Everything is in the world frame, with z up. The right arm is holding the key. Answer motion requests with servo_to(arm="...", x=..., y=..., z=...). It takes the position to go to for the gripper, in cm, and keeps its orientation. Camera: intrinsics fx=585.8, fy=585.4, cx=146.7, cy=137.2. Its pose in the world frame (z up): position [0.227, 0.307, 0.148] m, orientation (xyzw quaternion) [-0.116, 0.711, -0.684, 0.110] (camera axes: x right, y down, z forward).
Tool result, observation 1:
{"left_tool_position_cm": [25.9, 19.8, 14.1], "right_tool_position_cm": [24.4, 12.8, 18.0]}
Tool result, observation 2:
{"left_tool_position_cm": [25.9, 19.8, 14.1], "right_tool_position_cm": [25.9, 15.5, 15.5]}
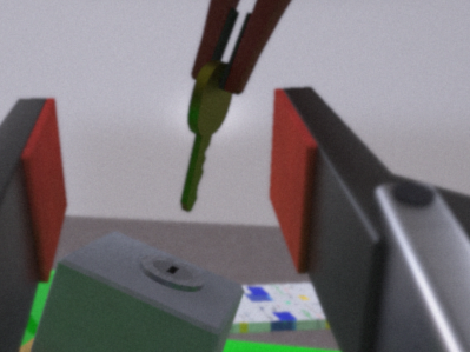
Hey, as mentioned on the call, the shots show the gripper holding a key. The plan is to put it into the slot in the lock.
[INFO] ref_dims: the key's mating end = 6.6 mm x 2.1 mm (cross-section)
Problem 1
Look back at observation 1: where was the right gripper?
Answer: [24.4, 12.8, 18.0]
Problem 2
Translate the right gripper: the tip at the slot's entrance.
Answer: servo_to(arm="right", x=26.6, y=14.5, z=13.5)
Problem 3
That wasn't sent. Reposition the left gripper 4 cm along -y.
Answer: servo_to(arm="left", x=25.9, y=15.8, z=14.1)
